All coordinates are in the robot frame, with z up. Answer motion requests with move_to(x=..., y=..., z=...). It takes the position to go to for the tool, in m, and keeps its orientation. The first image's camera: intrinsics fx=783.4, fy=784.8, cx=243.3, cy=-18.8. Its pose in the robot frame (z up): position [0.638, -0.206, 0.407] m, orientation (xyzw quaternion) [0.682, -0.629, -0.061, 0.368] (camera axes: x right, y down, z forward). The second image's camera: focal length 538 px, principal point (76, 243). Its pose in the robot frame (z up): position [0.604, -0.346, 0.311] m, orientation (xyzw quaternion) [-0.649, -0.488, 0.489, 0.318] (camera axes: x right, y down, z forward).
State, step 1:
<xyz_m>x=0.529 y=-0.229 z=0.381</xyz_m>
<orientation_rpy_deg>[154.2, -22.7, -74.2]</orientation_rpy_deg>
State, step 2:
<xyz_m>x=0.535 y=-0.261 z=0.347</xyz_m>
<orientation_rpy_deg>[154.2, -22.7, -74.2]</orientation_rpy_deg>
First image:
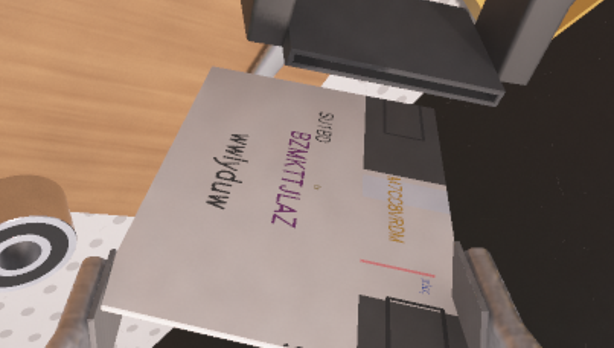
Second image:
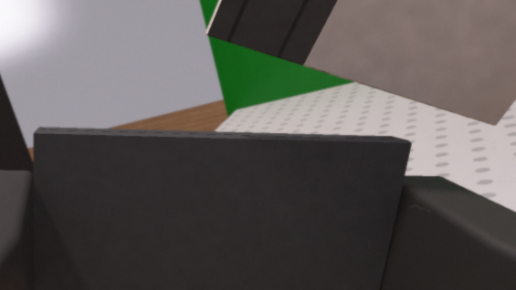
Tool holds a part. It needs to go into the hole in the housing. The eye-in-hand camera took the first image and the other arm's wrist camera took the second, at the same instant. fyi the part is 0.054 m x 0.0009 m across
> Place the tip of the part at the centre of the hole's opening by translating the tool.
move_to(x=0.534, y=-0.284, z=0.347)
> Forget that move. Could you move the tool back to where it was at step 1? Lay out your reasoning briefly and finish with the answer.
Now at x=0.535 y=-0.261 z=0.347
Move by x=-0.006 y=0.032 z=0.034
x: 0.535 - 0.006 = 0.529
y: -0.261 + 0.032 = -0.229
z: 0.347 + 0.034 = 0.381
So: move_to(x=0.529, y=-0.229, z=0.381)
